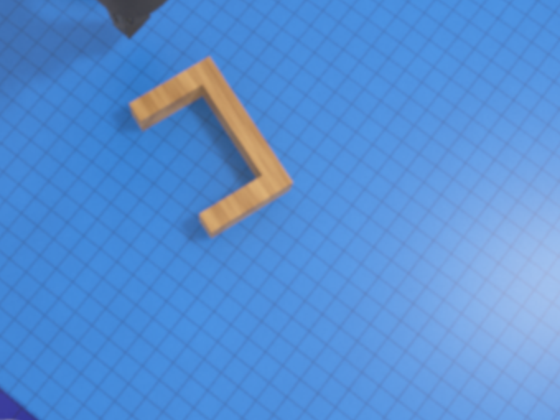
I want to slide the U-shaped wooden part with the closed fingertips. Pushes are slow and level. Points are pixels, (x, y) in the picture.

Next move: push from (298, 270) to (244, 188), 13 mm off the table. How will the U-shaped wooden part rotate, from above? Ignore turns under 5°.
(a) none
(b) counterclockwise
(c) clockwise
a
